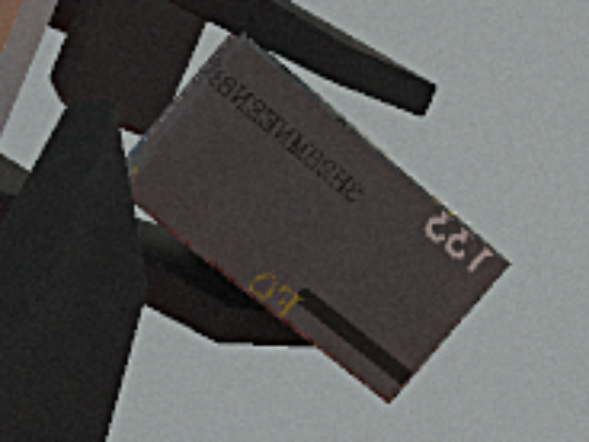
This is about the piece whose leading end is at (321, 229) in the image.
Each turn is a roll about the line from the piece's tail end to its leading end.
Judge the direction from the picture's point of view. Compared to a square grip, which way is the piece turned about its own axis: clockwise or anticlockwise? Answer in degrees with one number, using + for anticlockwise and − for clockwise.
-16
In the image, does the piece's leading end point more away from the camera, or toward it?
toward
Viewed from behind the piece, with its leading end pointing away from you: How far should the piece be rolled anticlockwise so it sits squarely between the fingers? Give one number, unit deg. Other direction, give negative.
-16
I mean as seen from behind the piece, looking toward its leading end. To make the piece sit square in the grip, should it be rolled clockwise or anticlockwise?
clockwise
